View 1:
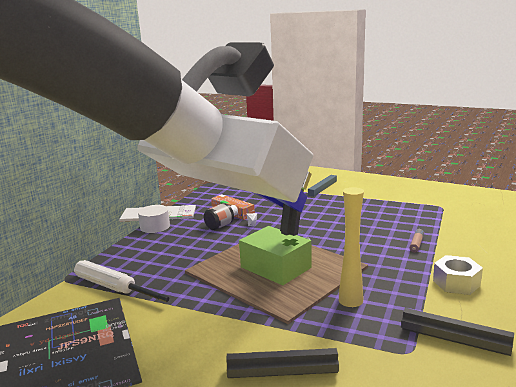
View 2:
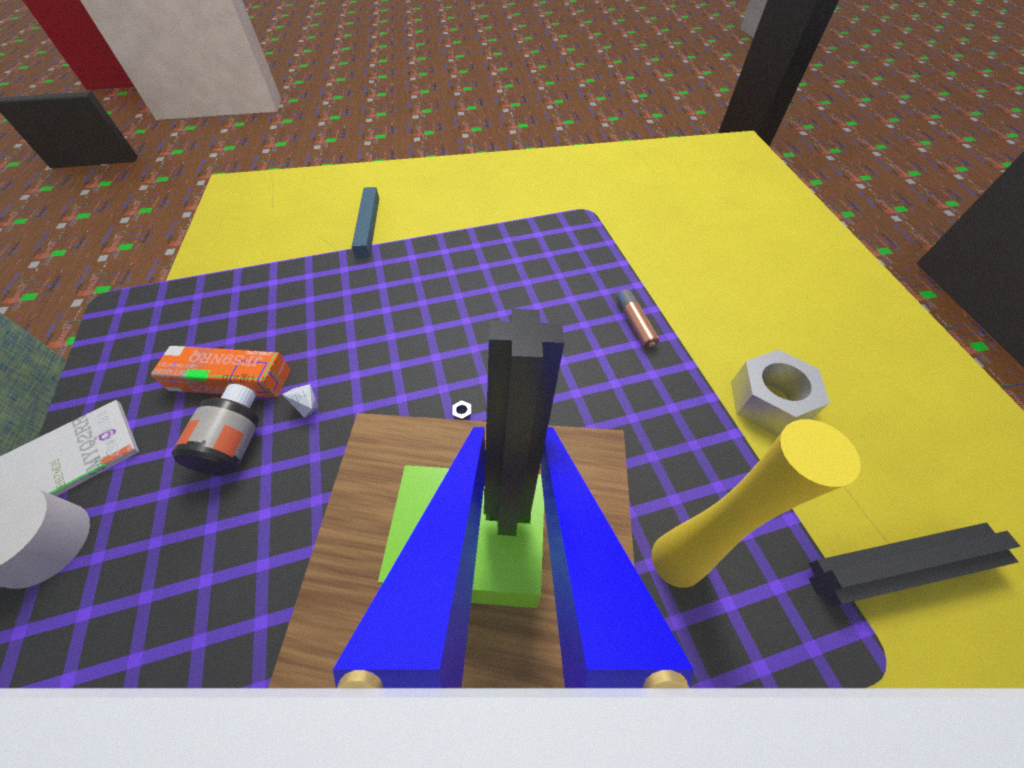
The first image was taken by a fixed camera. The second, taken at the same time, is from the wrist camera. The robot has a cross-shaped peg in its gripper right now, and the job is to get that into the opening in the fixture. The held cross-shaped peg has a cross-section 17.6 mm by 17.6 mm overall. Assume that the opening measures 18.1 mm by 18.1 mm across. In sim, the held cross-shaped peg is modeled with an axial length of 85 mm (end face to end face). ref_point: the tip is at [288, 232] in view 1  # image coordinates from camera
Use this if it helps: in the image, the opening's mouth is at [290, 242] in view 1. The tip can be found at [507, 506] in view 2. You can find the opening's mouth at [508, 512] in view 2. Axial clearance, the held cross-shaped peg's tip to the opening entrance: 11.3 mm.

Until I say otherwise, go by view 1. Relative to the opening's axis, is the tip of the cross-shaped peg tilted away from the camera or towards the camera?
Towards
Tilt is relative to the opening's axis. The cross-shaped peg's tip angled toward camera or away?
toward
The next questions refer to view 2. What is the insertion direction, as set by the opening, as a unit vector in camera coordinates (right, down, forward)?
[0.00, 0.56, 0.83]
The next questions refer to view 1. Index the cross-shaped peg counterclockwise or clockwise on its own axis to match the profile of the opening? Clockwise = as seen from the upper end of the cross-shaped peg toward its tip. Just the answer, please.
Clockwise
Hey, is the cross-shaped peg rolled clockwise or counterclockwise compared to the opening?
Counterclockwise
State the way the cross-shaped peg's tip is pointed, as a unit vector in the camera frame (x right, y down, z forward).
[-0.11, 0.96, 0.27]
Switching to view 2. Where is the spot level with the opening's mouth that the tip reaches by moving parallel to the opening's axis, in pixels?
[507, 516]
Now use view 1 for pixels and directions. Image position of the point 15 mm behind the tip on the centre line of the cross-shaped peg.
[290, 219]
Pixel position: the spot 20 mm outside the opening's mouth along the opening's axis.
[289, 224]
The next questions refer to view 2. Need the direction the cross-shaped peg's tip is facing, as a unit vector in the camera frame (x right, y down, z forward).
[-0.06, 0.69, 0.73]
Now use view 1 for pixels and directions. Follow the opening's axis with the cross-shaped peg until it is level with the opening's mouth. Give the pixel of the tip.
[289, 242]
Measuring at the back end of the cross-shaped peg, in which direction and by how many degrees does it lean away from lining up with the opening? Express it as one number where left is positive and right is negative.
-8°
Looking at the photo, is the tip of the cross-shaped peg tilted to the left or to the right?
To the left.
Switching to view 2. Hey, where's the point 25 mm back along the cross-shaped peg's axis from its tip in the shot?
[511, 470]
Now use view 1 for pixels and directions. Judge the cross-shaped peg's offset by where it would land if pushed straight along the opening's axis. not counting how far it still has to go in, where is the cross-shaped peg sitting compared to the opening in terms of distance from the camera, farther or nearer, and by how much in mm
nearer, 1 mm
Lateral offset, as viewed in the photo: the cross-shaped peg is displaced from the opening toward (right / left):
Left
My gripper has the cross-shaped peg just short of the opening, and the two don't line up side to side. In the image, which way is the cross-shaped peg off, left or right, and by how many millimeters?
Left, 1 mm
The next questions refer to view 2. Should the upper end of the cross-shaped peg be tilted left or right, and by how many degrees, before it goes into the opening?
Left, 4 degrees
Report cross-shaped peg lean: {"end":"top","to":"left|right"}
{"end":"top","to":"right"}
